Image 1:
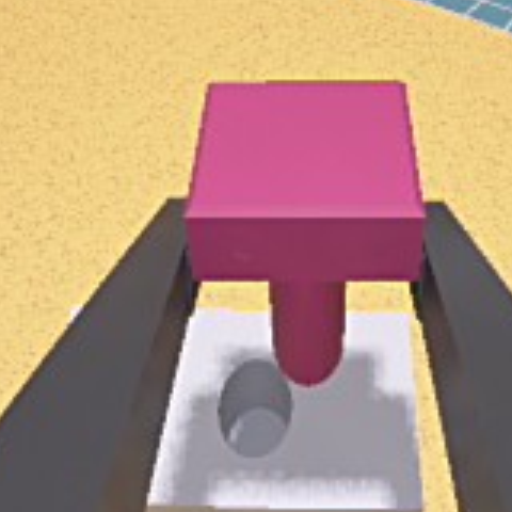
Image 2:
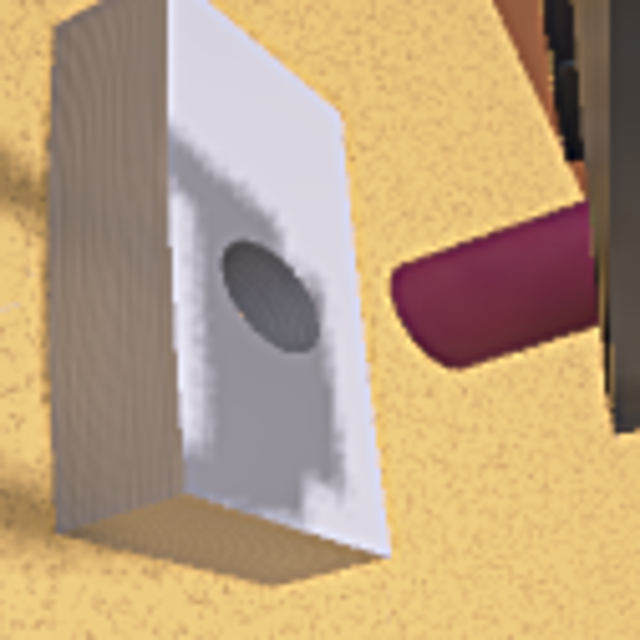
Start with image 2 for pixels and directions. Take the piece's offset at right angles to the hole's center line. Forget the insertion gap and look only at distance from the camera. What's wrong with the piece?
Too close to the camera.

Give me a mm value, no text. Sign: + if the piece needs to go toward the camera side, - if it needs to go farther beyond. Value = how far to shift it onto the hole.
-4.4

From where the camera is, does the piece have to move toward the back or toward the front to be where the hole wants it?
back

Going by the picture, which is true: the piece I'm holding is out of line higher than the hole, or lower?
lower

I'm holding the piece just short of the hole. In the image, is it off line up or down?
down

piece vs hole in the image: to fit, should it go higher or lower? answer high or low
high
